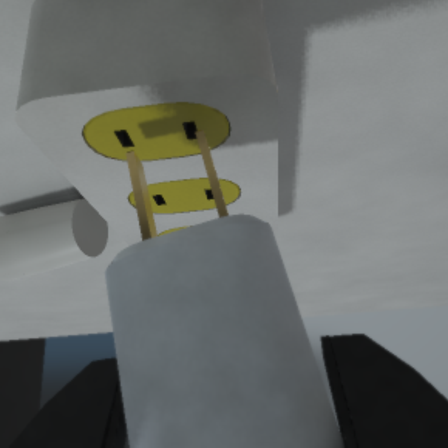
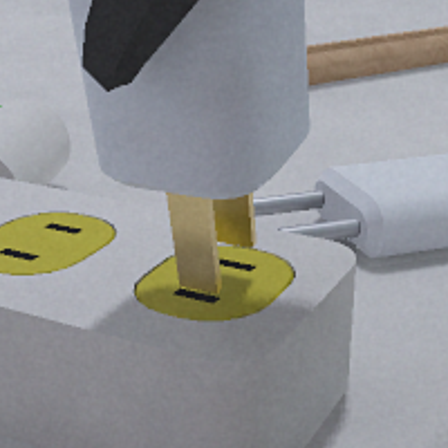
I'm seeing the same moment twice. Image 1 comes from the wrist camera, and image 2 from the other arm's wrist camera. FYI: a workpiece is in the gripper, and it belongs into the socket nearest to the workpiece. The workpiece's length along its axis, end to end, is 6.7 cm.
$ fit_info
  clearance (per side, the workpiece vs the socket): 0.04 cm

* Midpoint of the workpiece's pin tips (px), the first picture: (167, 147)
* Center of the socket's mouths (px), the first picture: (157, 134)
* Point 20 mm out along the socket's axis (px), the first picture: (160, 241)
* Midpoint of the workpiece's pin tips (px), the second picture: (219, 265)
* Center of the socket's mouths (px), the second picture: (215, 279)
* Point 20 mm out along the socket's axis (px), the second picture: (215, 157)
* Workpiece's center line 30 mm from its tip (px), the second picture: (198, 80)
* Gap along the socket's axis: 4 mm
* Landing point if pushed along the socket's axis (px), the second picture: (219, 287)
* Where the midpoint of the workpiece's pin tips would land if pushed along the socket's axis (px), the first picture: (167, 129)
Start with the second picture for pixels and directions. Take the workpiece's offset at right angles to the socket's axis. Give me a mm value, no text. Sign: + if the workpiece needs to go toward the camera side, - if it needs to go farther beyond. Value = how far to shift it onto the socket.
-3
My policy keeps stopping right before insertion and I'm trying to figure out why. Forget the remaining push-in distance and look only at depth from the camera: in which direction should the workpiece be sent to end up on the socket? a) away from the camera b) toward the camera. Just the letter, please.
a
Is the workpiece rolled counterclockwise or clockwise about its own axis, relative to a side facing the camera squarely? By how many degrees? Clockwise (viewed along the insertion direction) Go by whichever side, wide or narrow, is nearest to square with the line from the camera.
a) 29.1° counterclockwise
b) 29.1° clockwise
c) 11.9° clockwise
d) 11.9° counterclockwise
b
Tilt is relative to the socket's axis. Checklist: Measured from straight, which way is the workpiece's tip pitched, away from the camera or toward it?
The tip is pitched 8.8° away from the camera.
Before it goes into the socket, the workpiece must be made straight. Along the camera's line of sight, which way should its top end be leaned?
Away from the camera
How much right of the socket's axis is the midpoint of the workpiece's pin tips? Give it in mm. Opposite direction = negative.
1
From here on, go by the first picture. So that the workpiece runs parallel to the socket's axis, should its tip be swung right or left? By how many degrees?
Right, 10.3°
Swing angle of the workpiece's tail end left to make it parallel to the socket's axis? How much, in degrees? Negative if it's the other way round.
10.3
